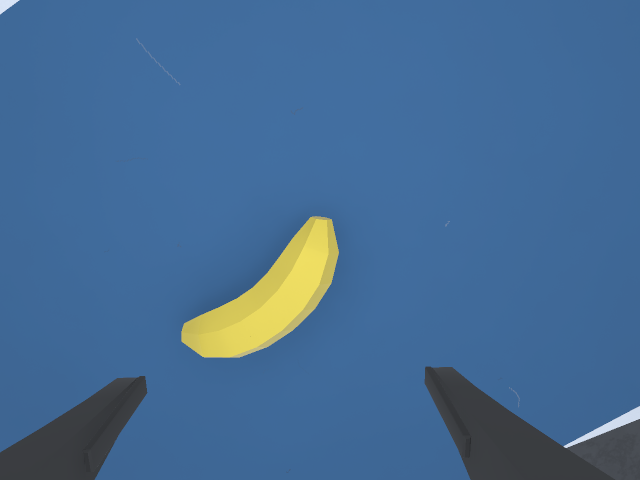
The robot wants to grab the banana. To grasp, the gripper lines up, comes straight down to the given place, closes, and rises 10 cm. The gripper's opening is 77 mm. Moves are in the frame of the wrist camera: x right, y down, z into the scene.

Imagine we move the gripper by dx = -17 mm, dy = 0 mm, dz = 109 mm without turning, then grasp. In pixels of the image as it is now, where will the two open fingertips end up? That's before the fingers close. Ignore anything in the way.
[202, 311] and [342, 307]

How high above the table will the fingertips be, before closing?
16 mm

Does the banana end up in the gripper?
No.

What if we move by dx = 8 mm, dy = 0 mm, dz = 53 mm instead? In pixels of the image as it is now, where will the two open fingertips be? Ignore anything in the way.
[223, 336] and [410, 331]

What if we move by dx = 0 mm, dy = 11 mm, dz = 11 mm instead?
[162, 407] and [415, 398]

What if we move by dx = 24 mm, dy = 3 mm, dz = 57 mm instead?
[262, 341] and [445, 335]
